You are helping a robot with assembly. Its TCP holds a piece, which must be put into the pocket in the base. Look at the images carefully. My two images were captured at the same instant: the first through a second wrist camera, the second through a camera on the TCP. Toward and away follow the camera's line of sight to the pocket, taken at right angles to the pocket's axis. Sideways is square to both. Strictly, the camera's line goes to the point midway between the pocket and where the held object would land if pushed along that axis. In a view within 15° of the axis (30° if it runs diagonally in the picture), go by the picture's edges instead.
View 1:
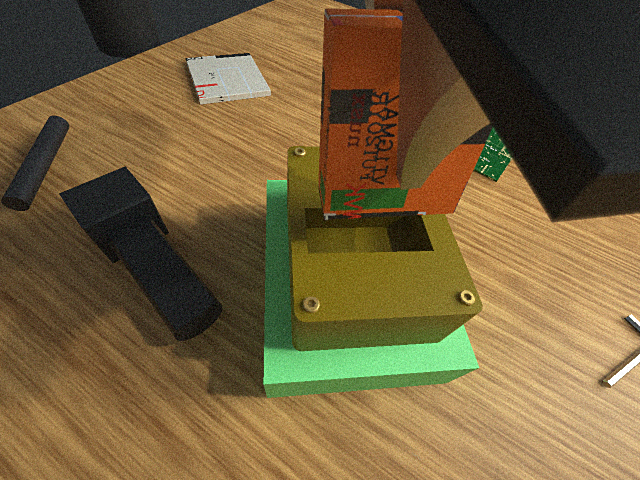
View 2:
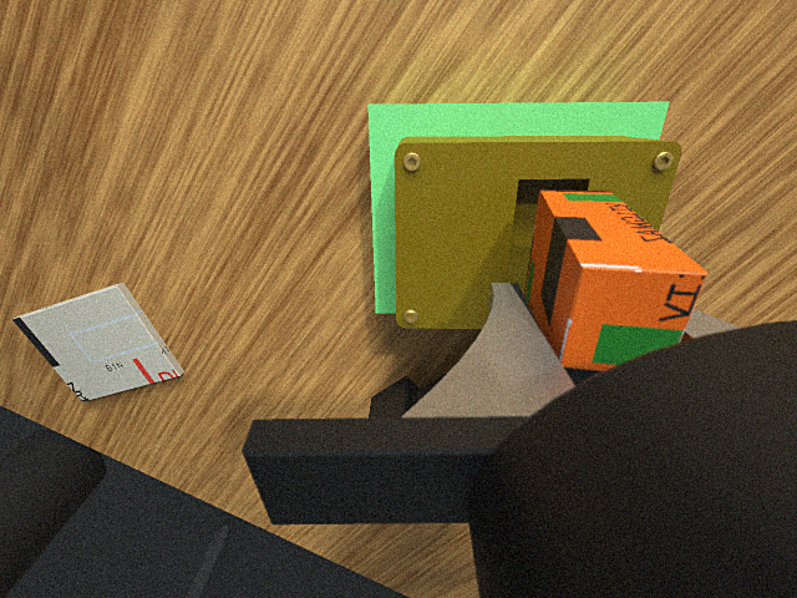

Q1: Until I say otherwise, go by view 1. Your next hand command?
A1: Tilt the piece's back end 7° to the right and 7° toward the viewer, pivoting on its leading end. Shift the piece 1.7 mm to the left. Then guide it straight in.
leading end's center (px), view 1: (383, 200)
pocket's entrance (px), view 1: (367, 228)
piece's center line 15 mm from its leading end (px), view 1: (391, 163)
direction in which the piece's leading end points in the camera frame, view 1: [-0.03, 0.70, 0.72]
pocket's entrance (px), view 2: (542, 253)
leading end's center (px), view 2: (559, 264)
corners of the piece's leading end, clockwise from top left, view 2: (539, 189), (609, 190), (575, 329), (518, 324)
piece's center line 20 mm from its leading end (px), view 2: (572, 296)
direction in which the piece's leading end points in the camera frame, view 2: [0.19, -0.47, 0.86]
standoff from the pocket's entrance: 16.4 mm
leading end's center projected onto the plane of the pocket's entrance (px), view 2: (542, 247)
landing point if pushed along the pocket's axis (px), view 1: (372, 228)
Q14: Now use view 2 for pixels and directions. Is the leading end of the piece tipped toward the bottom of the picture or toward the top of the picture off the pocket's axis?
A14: up
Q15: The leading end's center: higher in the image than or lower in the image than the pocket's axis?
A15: higher
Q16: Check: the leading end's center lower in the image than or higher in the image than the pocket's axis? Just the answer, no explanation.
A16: higher
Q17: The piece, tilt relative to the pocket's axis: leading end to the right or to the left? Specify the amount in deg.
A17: 9° right
